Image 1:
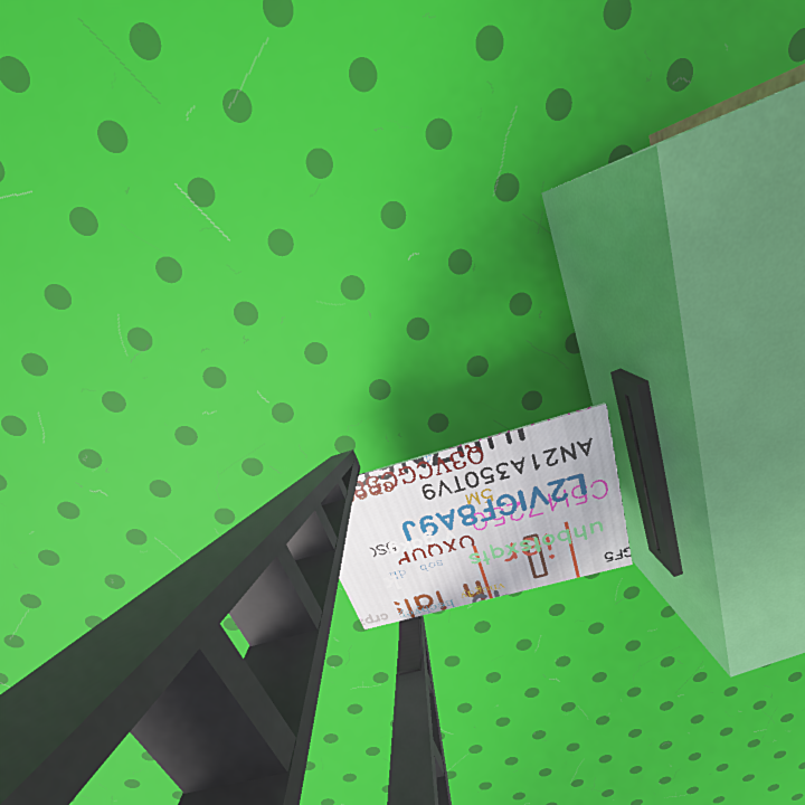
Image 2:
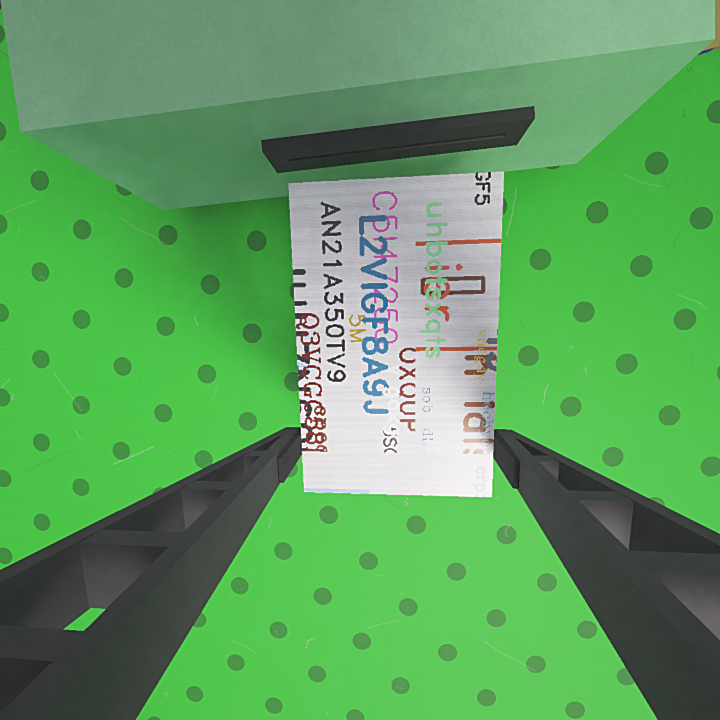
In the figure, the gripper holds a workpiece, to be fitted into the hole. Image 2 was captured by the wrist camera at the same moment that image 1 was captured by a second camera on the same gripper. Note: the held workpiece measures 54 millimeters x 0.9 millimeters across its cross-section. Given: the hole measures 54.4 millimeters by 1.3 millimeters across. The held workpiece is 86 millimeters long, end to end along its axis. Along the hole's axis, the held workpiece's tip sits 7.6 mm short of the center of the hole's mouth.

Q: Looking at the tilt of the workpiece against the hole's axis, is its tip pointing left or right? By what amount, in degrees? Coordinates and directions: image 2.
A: 3.9 deg right
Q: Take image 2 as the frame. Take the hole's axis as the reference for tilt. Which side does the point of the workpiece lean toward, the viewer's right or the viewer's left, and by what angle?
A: The viewer's right, 3.9°
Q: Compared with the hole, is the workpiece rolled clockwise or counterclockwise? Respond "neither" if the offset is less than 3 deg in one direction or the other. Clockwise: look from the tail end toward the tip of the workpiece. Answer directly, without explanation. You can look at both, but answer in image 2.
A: neither
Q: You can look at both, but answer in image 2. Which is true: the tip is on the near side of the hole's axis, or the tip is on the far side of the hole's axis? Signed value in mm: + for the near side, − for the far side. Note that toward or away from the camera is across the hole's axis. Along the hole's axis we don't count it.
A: +1
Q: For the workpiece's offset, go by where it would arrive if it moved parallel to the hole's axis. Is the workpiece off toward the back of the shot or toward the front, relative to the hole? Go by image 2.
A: Toward the front
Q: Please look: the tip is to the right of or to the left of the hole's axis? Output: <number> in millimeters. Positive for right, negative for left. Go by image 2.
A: -1
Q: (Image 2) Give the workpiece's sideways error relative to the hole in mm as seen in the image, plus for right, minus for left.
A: -1 mm
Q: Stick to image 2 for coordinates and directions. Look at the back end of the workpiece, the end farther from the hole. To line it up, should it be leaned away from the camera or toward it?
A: Toward it
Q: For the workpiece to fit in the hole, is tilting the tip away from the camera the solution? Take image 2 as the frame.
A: Yes
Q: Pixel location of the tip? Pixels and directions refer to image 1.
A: (619,489)
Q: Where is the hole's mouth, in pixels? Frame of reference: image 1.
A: (643,480)
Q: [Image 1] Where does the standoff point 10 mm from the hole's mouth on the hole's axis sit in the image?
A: (609,492)
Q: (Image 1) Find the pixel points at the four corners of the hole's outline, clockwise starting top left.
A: (625,398), (628,400), (659,550), (656,547)
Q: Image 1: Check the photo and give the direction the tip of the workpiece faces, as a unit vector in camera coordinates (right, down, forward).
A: [0.95, -0.29, -0.11]
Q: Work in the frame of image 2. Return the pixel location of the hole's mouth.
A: (394,148)
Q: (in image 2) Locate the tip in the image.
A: (393,177)
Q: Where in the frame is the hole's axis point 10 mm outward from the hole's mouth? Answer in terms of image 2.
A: (397,189)
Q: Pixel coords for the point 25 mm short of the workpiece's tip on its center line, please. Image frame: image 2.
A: (393,279)
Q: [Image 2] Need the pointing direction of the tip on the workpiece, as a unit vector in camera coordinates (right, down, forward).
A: [-0.02, -0.99, -0.16]
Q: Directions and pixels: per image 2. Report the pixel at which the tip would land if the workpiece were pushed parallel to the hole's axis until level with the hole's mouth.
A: (390,146)
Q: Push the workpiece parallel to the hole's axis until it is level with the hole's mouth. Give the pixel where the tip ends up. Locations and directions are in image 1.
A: (646,479)
